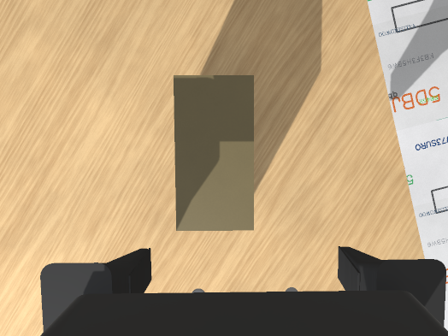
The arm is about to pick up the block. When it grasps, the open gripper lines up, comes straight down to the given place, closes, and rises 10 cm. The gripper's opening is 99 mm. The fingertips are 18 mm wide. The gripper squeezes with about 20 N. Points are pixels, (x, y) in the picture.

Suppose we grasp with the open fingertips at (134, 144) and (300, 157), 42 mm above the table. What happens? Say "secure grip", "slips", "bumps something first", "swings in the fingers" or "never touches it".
secure grip
